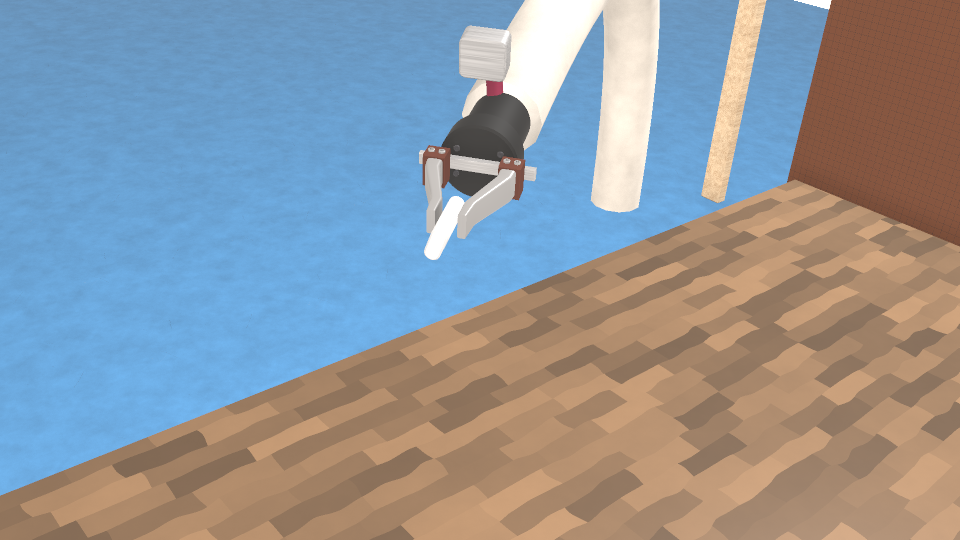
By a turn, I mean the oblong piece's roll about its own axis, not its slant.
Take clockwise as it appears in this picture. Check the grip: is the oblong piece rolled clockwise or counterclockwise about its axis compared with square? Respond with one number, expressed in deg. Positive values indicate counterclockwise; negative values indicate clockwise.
-18.1
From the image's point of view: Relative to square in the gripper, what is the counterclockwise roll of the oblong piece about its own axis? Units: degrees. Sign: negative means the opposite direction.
-18.1
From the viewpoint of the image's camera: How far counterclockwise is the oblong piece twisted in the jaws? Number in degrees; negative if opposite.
-18.1
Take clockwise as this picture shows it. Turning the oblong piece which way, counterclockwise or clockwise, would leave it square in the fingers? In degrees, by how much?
counterclockwise, 18.1 degrees
